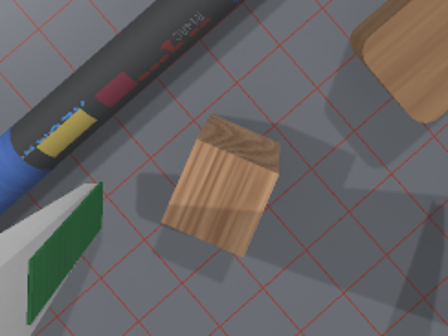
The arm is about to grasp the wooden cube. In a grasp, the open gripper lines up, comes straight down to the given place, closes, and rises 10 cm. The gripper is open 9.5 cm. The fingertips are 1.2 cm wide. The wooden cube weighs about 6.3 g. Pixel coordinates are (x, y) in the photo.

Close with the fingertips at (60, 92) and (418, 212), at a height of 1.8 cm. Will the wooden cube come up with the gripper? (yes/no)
yes
